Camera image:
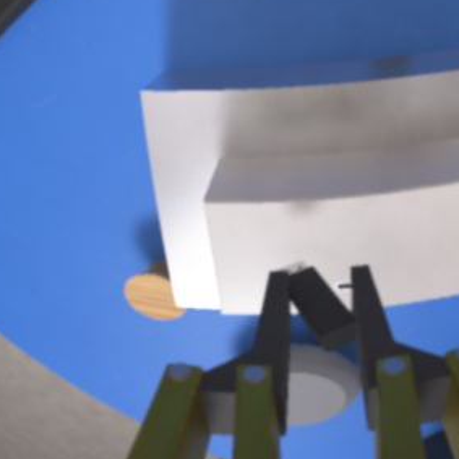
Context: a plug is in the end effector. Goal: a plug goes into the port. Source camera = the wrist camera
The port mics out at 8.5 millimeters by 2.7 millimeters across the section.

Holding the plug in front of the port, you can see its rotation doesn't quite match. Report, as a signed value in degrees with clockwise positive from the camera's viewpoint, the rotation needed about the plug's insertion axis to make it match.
+8 degrees
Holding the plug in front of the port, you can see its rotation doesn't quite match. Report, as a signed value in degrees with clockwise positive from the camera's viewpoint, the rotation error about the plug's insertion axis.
-8 degrees
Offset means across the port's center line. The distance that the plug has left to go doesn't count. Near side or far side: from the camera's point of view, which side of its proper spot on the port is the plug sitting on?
Near side
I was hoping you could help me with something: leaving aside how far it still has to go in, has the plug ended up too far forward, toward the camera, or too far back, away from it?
forward
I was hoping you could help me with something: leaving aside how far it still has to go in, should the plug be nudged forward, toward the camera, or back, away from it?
back
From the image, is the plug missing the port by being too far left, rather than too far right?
Yes
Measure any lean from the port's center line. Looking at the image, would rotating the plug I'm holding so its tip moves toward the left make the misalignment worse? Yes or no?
Yes
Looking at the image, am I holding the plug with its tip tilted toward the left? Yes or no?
Yes
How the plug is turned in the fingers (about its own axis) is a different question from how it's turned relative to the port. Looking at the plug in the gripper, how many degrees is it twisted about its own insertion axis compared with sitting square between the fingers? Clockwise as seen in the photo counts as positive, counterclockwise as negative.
-8°
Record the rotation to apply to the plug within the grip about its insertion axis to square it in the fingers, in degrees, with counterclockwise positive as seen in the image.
-8°
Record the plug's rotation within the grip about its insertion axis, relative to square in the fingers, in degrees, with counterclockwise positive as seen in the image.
+8°
